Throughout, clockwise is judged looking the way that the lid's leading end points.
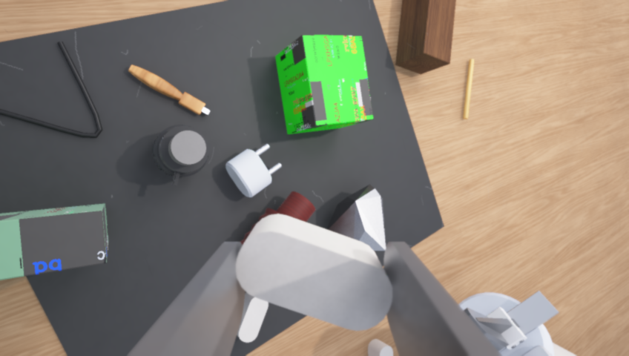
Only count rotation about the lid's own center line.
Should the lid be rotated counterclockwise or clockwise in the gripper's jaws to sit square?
counterclockwise

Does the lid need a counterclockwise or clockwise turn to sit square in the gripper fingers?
counterclockwise

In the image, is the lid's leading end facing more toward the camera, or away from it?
away
